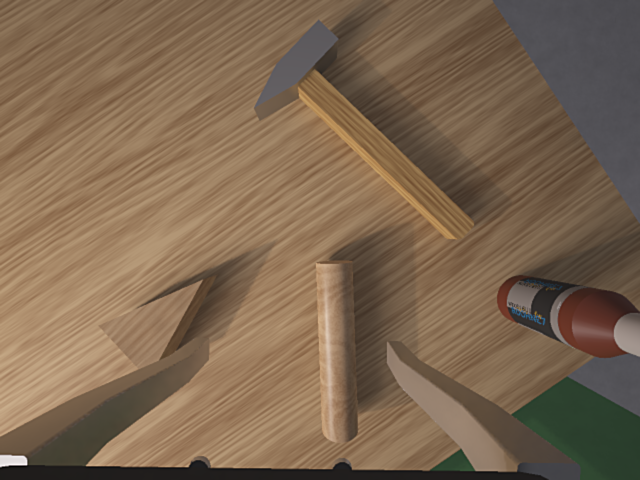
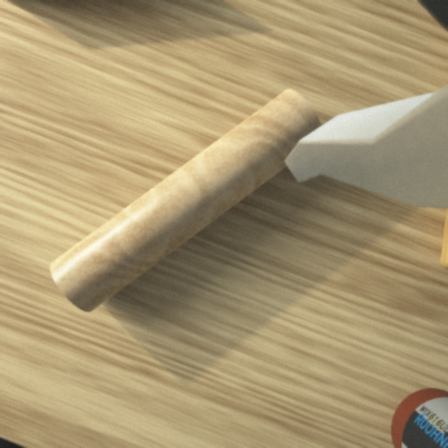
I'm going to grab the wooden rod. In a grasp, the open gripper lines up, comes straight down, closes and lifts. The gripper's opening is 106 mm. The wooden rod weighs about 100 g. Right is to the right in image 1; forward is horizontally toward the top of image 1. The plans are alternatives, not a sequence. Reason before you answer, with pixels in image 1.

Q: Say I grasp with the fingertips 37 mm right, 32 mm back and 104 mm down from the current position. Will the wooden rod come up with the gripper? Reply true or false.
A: Open fingertips: (290, 335) and (396, 337)
Their height above the table: 18 mm
Way in: clear.
The fingers overlap it by 18 mm from their tips.
Width at the pads: 36 mm
Once gripped, the pads press on it head-on.
Weight: about 100 g
Center of mass: (337, 345), 9 mm horizontally from the middle of where it's gripped
The pads can hold that.
Answer: true

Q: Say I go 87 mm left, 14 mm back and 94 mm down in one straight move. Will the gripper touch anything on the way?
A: Path of the gripper's tip: (298, 350) to (215, 322)
Height above the table: 122 mm to 27 mm
After 118 mm, a finger hits the triangular wooden block at (161, 329).
Answer: Yes

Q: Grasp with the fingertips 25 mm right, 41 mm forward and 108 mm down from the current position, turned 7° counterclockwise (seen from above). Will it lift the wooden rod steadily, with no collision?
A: Open fingertips: (278, 269) and (382, 258)
Their height above the table: 14 mm
Way in: clear.
The fingers overlap it by 22 mm from their tips.
Width at the pads: 36 mm
Once gripped, the pads press on it head-on.
Weight: about 100 g
Center of mass: (337, 345), 82 mm horizontally from the middle of where it's gripped
The pads can hold that.
Answer: Yes.

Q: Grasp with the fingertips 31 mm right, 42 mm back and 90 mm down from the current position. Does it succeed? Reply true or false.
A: Open fingertips: (282, 352) and (394, 354)
Their height above the table: 32 mm
Way in: clear.
The fingers overlap it by 4 mm from their tips.
They meet a corner or a slope.
That's too steep for friction to hold.
Answer: false

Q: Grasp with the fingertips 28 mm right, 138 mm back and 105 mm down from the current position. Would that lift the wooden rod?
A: Open fingertips: (281, 439) and (385, 441)
Their height above the table: 17 mm
Way in: clear.
Between the pads: nothing. They close 6 mm to the side of it.
Answer: No.

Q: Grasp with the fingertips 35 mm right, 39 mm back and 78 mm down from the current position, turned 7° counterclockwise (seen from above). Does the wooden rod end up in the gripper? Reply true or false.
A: Open fingertips: (285, 361) and (402, 349)
Their height above the table: 44 mm
Way in: clear.
Between the pads: nothing. They close 7 mm short of it.
Answer: false
